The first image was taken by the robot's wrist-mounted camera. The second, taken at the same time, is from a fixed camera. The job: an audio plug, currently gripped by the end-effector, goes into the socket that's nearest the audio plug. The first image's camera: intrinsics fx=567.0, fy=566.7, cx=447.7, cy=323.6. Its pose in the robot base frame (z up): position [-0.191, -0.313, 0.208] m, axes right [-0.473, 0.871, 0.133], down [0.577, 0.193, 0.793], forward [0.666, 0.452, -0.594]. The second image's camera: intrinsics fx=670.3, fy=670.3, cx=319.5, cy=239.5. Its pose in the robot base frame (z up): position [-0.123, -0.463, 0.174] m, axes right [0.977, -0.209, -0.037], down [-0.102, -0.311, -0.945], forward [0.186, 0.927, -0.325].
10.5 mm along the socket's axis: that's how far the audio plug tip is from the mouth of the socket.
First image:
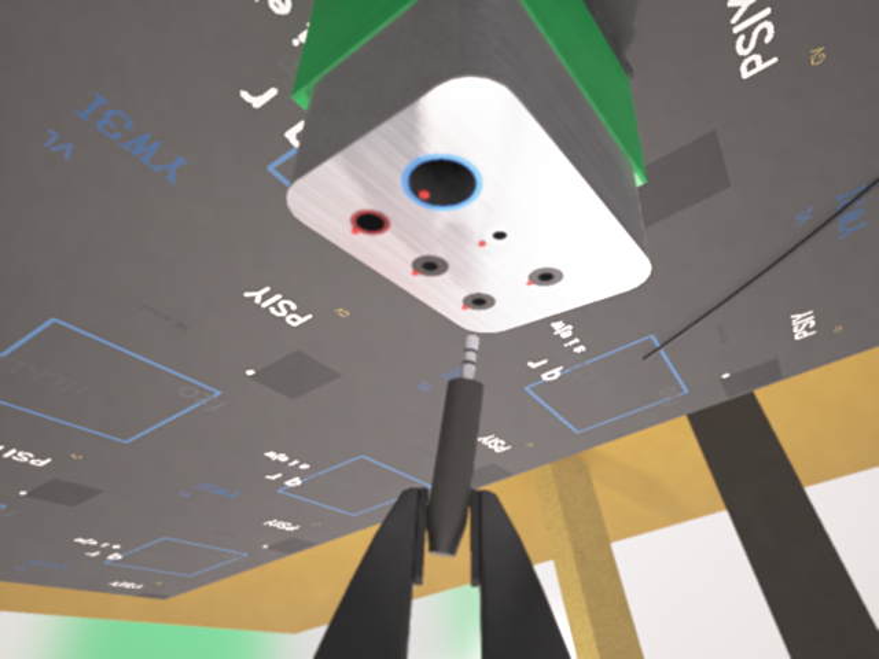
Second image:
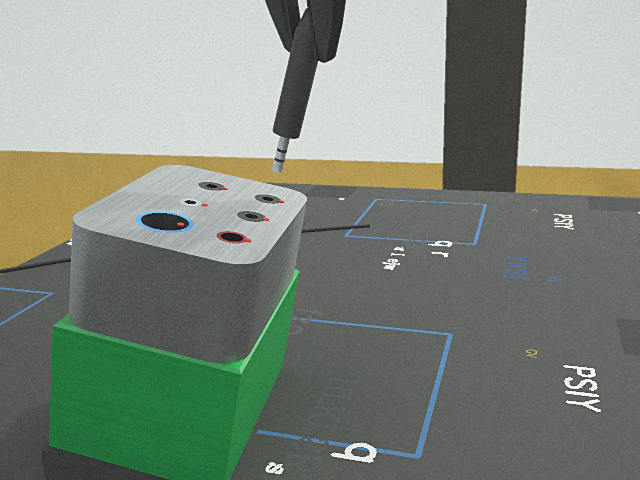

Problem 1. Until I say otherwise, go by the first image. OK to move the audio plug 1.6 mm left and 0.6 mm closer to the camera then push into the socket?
Not yet. That move goes the wrong way. Swing the audio plug's back end 6° right, pivoting on its tip. Move the audio plug 1.6 mm right and 0.6 mm closer to the camera. Then push it straight in.
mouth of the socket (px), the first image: x=479, y=301
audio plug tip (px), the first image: x=472, y=336
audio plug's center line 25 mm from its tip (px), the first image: x=460, y=426
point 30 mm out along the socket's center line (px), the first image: x=478, y=405
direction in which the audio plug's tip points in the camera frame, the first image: [0.15, -0.87, 0.48]
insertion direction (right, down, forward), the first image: [0.03, -0.87, 0.49]
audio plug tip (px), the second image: x=276, y=171
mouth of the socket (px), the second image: x=268, y=199
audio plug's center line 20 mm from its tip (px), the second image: x=289, y=116
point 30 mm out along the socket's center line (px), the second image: x=280, y=114
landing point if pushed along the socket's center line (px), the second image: x=272, y=200
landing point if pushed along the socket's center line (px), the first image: x=473, y=302
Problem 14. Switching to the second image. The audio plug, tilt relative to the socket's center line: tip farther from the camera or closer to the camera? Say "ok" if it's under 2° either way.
farther
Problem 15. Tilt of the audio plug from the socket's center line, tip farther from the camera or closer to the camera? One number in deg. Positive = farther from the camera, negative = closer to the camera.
5
